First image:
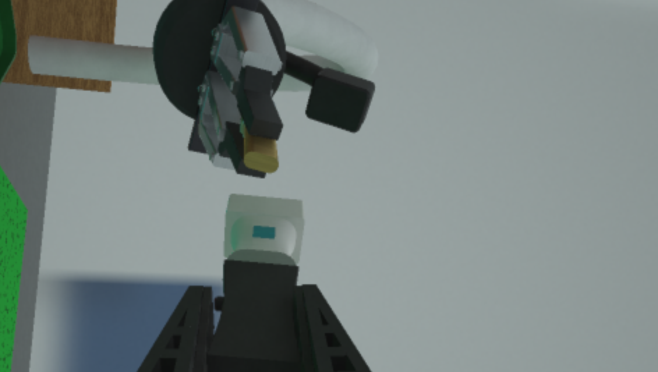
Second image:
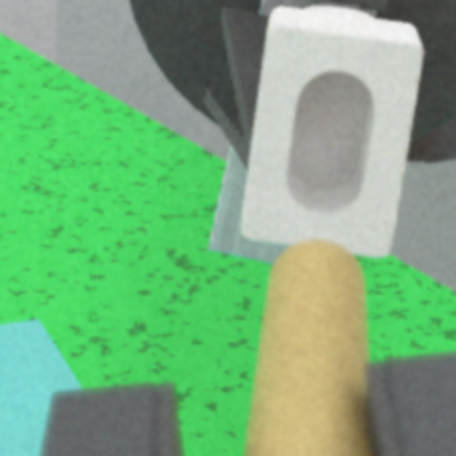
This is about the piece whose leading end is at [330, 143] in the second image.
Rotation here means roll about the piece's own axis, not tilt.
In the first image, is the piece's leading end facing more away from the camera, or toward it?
away
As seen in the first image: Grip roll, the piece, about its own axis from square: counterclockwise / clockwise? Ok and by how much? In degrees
clockwise, 5°
